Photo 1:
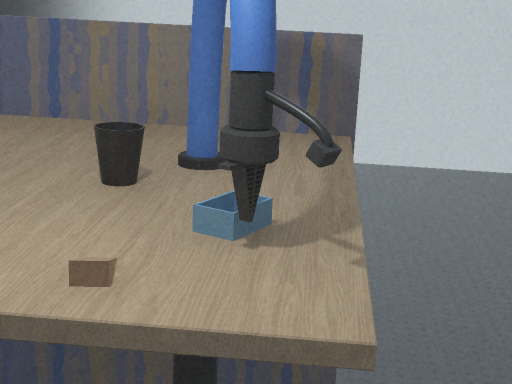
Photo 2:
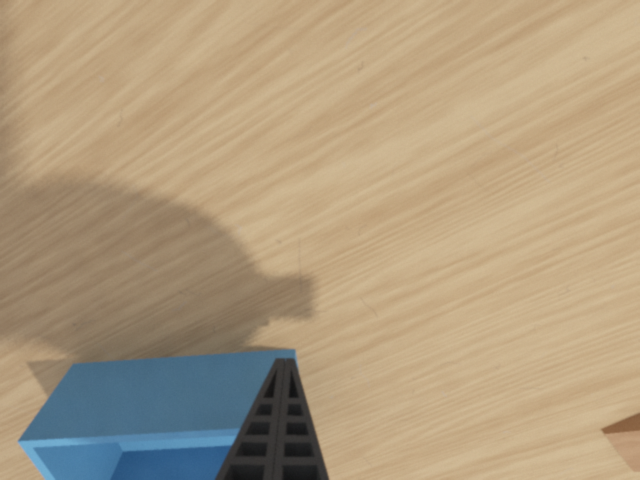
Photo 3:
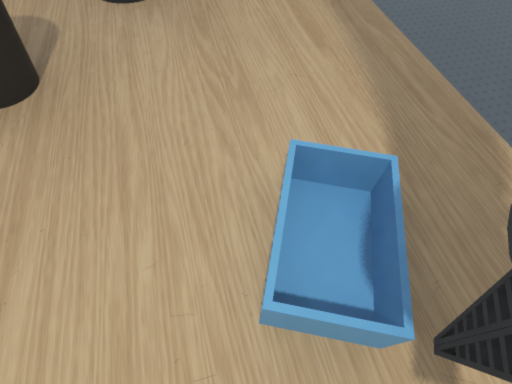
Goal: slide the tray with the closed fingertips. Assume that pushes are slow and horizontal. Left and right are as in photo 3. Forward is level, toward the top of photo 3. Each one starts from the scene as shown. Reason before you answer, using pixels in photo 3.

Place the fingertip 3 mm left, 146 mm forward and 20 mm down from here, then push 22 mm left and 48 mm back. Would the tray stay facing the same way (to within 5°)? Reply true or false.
Center of mass: (329, 238)
Path: (365, 136) to (346, 188)
The line of the push goes through the center of mass.
That leaves almost no lever to turn it.
Answer: true

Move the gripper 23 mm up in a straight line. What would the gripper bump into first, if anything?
Path of the gripper's tip: (453, 352) to (489, 346)
Height above the table: 32 mm to 55 mm
Nothing is in the way.
Answer: Nothing

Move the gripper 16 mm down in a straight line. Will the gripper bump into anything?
Path of the gripper's tip: (453, 352) to (433, 355)
Height above the table: 32 mm to 16 mm
Nothing is in the way.
Answer: No.
